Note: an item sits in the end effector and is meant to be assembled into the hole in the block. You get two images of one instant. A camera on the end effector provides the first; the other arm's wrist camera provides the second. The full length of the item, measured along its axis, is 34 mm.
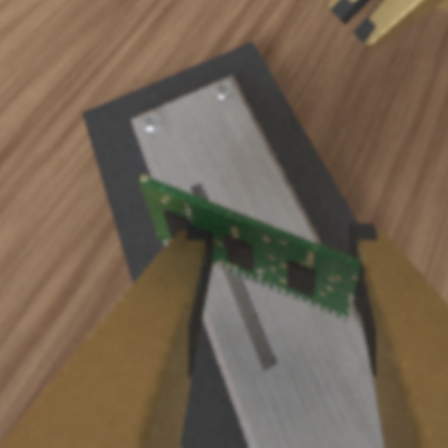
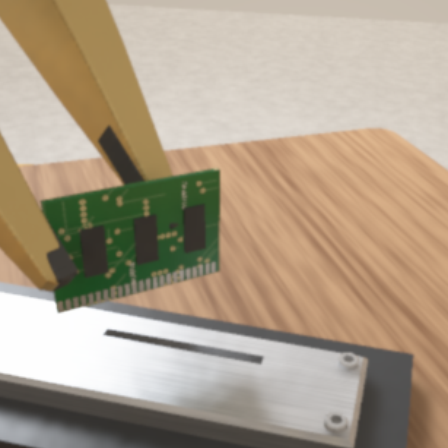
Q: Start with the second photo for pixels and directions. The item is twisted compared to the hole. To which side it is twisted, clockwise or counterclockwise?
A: Counterclockwise
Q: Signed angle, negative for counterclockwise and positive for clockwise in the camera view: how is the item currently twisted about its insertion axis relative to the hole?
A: -42°
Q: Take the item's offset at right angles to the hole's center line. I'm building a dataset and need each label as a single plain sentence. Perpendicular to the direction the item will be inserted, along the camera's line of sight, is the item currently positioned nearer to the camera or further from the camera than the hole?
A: It is positioned further from the camera.
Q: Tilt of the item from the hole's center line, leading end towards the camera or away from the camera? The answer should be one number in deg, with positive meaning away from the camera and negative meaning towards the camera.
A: 0
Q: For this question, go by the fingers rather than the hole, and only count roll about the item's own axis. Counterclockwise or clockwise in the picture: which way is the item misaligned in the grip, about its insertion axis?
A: clockwise
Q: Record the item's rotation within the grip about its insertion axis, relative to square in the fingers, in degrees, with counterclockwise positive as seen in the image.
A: -21°
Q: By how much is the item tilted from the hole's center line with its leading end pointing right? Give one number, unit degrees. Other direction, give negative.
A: 0
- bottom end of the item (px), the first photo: (250, 277)
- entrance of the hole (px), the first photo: (229, 266)
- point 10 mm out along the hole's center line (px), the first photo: (227, 252)
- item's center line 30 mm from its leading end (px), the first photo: (245, 225)
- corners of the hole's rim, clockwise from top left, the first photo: (189, 187), (201, 181), (277, 363), (264, 371)
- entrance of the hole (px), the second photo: (182, 345)
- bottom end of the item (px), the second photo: (142, 290)
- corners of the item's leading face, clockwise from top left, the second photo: (57, 311), (216, 269), (218, 272), (59, 314)
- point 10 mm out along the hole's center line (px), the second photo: (181, 318)
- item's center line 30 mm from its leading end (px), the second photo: (136, 195)
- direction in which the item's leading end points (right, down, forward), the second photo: [-0.06, 0.87, 0.49]
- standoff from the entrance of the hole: 19.1 mm
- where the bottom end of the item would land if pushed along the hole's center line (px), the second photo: (145, 343)
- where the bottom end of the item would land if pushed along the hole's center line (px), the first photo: (253, 303)
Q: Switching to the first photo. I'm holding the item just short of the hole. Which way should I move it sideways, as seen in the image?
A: Left.
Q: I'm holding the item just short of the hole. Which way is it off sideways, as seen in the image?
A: Right.
